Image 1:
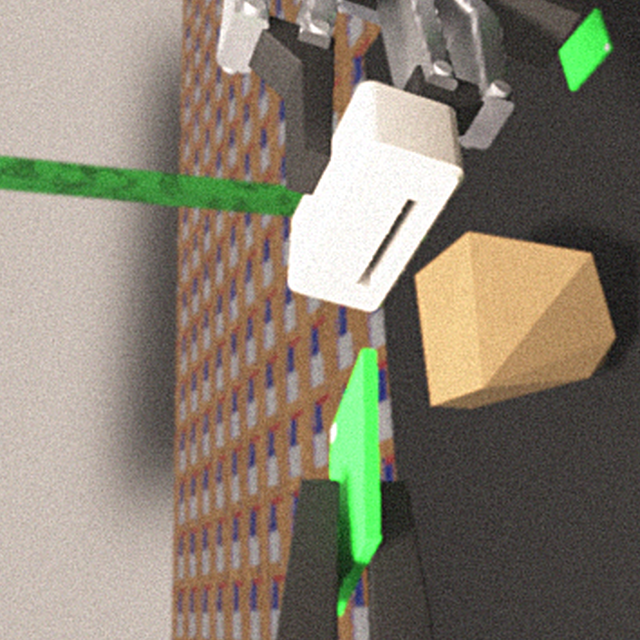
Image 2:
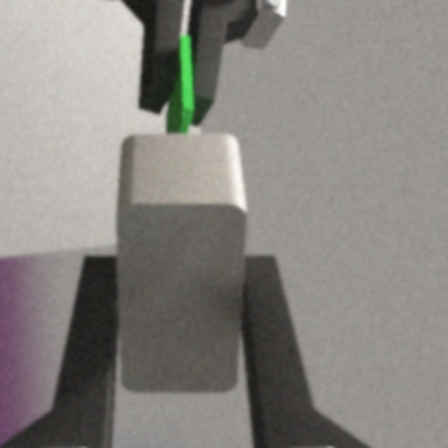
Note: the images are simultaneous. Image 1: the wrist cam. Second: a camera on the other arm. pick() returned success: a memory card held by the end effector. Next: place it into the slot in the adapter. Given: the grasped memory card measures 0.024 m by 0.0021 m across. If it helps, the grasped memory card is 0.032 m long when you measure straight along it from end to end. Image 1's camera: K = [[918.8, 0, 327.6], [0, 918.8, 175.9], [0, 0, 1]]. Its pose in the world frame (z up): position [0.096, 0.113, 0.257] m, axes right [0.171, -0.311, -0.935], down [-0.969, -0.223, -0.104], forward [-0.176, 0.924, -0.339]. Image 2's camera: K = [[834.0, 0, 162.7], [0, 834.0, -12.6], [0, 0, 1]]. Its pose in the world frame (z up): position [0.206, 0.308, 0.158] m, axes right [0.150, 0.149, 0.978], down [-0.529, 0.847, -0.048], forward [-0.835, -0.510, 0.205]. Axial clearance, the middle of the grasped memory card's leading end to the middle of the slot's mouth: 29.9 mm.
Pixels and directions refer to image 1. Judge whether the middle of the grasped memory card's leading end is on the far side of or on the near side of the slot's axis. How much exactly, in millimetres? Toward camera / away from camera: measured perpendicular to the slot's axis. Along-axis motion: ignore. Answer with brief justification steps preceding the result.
Image 1: leading end at [352, 391], slot at [388, 246]
Image 2: leading end at [179, 154], slot at [156, 227]
Let g be the gap along the axis, d the offset away from image 1's camera, and s the offset to the right in image 1
s ≈ -6.9 mm
In image 1 it looks 24.2 mm out along the axis: 0.72 g + 0.69 d + 0.02 s = 24.2
In image 2 it looks 15.4 mm out along the axis: 0.67 g - 0.68 d + 0.29 s = 15.4
Solving: g = 30.0 mm, d = 4.0 mm
=> Far side, 4.0 mm
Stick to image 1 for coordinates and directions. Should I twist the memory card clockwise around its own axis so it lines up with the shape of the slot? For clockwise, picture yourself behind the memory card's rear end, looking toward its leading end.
Yes
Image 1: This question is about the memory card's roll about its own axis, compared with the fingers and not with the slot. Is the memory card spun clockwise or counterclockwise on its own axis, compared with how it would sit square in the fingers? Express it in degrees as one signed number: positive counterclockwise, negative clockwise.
-12
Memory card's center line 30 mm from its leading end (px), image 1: [352, 566]
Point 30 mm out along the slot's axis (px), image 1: [393, 377]
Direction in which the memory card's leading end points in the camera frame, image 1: [0.02, -0.66, 0.75]
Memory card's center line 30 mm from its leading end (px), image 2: [177, 80]
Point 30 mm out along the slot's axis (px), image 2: [157, 130]
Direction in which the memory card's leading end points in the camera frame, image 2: [0.00, 0.44, -0.90]
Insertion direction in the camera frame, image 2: [0.00, 0.44, -0.90]
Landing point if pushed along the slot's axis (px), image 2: [182, 254]
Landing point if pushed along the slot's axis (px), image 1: [353, 261]
